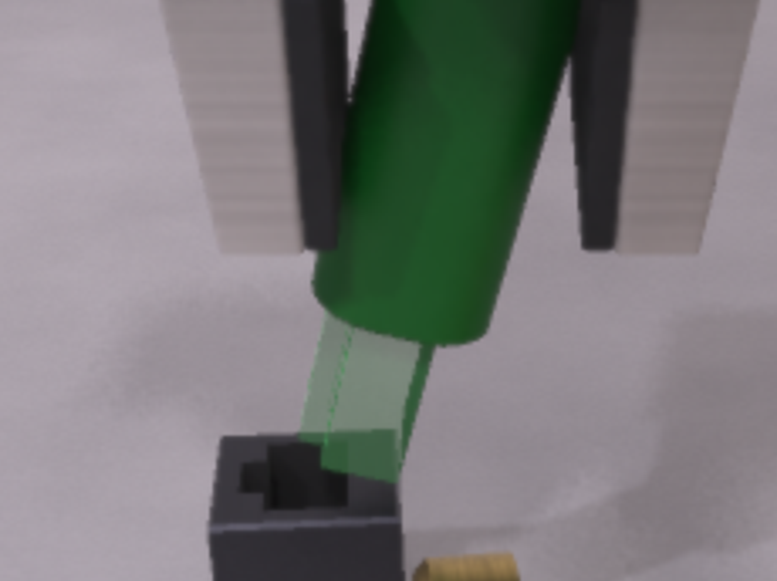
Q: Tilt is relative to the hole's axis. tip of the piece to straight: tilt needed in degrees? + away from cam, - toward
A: -8°

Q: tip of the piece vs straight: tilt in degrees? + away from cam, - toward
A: +8°

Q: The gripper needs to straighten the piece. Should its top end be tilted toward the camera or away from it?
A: away

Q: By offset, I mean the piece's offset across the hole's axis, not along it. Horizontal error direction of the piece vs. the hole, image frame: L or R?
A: R

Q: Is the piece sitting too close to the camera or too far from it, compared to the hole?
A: Too close

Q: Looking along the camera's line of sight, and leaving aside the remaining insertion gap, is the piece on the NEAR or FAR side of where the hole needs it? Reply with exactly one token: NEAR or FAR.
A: NEAR

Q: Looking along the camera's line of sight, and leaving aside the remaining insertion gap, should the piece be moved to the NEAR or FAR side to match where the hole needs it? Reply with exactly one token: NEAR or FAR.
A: FAR

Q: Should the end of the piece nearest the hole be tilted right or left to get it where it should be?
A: right

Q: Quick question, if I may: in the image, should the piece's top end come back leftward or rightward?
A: It should come back 15° leftward.

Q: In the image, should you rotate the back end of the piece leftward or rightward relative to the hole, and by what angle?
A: Leftward, 15°
